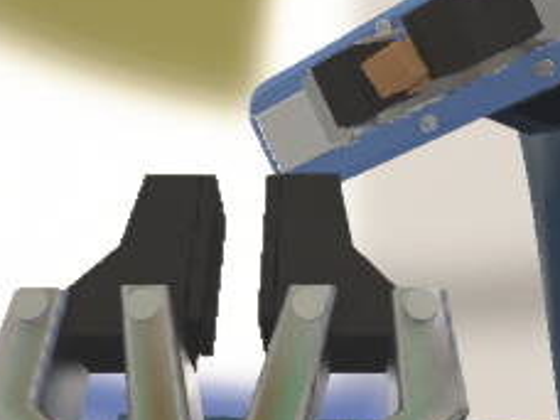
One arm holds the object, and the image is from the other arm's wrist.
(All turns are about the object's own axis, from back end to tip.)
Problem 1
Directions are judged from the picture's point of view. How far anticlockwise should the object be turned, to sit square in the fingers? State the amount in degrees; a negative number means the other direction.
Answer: -6.8
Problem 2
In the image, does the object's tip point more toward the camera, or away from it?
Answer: toward
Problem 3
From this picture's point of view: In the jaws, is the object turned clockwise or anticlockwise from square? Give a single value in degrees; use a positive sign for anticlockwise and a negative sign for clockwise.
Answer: 6.8
